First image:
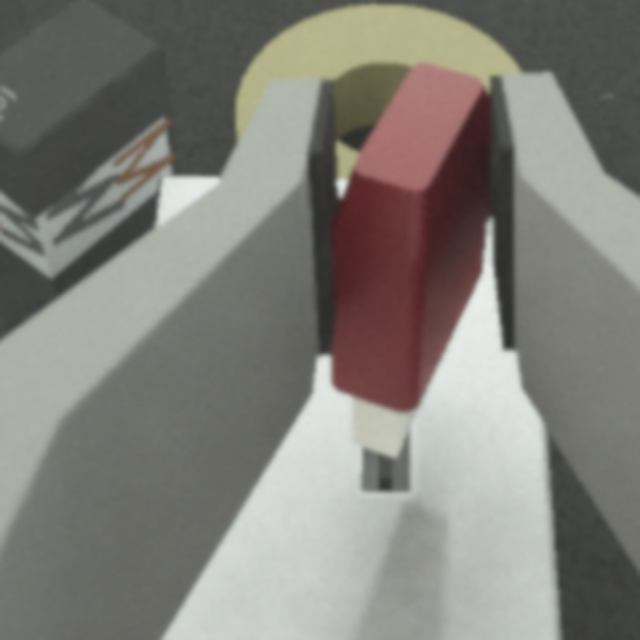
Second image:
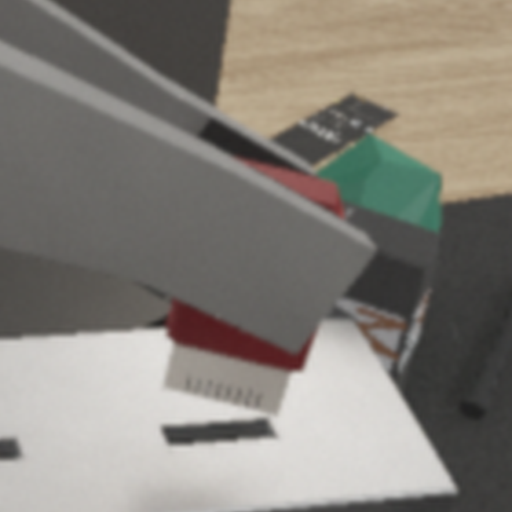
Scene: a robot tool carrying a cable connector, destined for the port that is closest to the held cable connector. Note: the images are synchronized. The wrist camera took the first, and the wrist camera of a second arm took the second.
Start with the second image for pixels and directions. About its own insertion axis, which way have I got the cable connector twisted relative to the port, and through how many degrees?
Clockwise, through 22 degrees.
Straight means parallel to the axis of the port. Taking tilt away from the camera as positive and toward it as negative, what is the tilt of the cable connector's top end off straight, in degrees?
+2°
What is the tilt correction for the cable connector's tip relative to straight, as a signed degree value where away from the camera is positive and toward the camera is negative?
+2°
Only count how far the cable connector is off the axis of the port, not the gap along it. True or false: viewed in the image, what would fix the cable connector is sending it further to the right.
True
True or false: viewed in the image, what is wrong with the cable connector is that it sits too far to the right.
False
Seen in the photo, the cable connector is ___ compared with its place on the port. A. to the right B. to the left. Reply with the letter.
B
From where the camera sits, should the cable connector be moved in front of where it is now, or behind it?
behind
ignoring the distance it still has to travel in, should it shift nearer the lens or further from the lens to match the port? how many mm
further from the lens, 2.7 mm
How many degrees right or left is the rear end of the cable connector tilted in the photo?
5° right.
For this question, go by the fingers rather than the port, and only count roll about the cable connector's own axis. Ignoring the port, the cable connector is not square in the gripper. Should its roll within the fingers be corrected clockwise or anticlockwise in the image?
Anticlockwise
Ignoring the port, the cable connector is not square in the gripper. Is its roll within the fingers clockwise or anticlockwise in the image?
Clockwise
